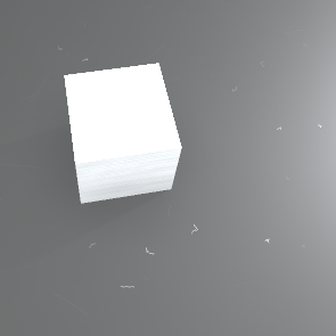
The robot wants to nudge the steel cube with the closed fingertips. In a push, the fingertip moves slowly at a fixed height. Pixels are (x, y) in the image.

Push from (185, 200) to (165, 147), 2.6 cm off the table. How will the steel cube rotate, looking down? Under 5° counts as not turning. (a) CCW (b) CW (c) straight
a
